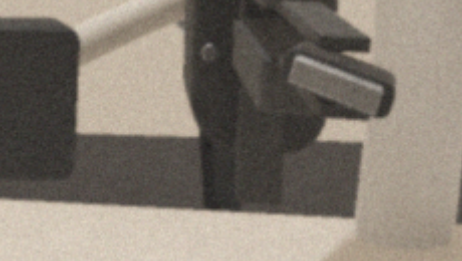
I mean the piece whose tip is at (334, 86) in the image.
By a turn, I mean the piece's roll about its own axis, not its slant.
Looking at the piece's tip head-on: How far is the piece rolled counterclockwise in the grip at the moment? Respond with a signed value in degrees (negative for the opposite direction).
-16
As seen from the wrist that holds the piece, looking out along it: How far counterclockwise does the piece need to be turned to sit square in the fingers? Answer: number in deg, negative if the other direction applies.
-16
